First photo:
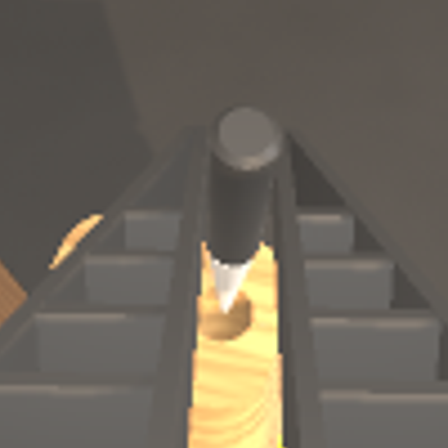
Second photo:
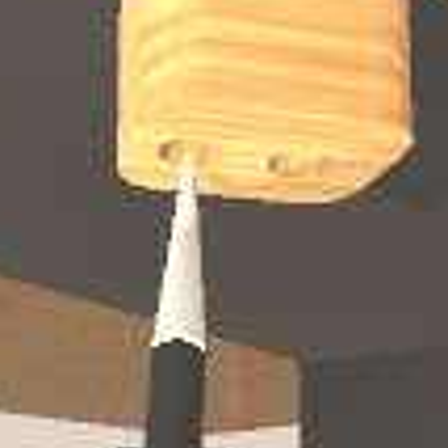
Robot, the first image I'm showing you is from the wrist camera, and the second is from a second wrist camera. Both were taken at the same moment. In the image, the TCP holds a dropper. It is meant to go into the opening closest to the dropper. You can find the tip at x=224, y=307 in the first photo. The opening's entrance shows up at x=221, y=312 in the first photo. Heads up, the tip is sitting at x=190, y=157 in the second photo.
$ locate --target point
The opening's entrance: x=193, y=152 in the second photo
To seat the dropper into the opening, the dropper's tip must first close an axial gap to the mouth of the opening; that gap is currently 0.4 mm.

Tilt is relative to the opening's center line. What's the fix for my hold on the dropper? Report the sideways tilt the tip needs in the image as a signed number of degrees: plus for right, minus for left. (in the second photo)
-2°

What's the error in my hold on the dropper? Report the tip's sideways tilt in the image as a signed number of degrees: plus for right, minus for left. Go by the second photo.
2°

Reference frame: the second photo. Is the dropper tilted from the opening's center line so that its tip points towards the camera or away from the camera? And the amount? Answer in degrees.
Away, 18°

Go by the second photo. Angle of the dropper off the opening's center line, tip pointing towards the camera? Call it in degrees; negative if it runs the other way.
-18

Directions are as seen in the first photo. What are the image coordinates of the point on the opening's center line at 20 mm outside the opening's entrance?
x=220, y=243

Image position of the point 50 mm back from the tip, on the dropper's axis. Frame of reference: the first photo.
x=237, y=203

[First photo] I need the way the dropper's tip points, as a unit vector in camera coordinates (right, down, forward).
[-0.03, 0.46, 0.89]

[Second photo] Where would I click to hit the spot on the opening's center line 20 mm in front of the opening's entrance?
x=192, y=276

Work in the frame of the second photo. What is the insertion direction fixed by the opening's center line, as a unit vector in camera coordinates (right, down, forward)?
[0.01, -0.99, 0.15]

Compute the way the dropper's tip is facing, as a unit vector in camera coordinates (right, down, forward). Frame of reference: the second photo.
[0.06, -0.90, 0.44]

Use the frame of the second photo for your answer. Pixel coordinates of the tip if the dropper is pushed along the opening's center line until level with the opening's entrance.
x=190, y=155

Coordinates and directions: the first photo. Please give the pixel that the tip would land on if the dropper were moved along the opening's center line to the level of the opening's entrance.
x=224, y=308
